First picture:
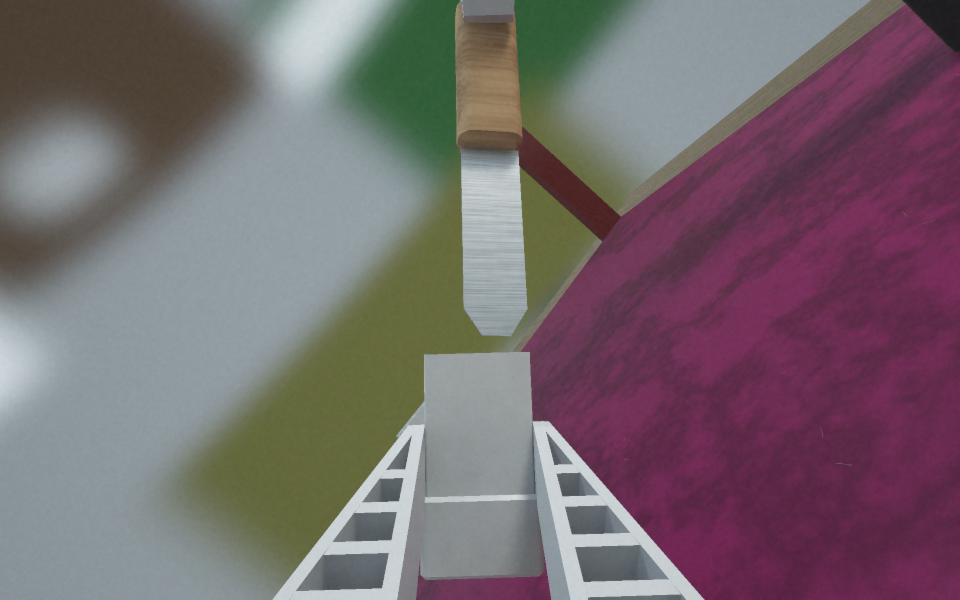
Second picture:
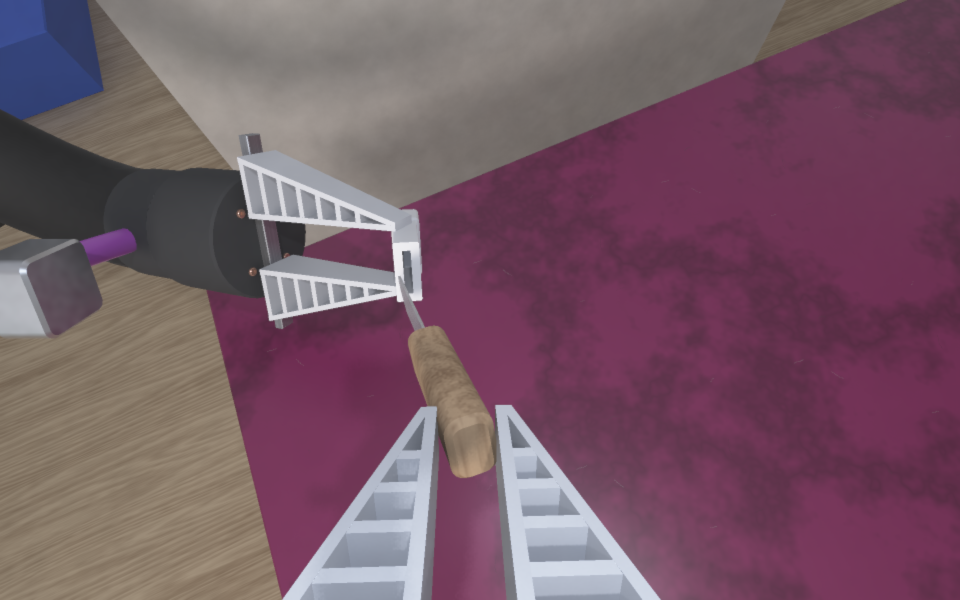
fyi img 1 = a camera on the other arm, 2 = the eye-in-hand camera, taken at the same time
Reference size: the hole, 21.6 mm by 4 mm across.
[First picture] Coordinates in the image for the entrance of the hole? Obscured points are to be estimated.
(476, 354)

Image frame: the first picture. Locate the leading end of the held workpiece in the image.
(496, 335)

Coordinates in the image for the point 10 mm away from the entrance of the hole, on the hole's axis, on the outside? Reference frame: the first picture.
(475, 319)

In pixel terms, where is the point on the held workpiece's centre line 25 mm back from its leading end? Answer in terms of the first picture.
(493, 254)

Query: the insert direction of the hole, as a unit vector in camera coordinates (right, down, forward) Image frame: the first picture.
[0.03, 0.99, -0.15]

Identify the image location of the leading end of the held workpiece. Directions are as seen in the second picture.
(400, 288)

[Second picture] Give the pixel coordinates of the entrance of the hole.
(407, 272)

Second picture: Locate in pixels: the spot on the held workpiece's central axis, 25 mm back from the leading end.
(410, 309)

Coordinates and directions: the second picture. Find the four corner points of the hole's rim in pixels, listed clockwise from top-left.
(401, 251), (410, 250), (413, 293), (405, 293)

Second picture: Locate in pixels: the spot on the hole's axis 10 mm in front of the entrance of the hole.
(408, 280)

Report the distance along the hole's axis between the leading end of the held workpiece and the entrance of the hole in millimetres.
4.8 mm

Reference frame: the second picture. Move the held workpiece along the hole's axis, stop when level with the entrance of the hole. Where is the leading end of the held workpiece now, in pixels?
(400, 284)

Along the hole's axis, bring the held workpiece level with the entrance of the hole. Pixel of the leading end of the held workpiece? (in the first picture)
(497, 352)

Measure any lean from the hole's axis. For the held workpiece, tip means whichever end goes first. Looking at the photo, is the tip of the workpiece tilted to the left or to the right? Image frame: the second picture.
To the left.

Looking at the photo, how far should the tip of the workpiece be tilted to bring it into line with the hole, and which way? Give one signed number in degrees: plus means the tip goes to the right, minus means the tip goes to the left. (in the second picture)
9°

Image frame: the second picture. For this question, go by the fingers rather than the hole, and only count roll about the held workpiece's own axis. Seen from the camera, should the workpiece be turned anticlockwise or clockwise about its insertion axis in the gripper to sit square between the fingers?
Clockwise

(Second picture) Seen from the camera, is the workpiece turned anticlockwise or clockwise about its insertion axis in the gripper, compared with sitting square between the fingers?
Anticlockwise

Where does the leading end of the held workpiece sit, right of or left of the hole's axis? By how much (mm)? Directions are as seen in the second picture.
3.5 mm left

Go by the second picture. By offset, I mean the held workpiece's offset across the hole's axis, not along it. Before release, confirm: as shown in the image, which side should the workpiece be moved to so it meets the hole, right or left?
Right

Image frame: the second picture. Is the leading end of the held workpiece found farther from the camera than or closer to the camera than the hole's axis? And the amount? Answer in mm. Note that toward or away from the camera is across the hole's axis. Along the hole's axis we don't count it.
5.9 mm farther

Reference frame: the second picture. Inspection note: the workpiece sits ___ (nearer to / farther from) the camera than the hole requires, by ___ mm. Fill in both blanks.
Farther from, 5.9 mm

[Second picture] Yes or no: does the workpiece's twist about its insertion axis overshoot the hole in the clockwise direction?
No

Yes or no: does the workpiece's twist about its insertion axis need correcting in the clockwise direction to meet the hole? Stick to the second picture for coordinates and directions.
Yes
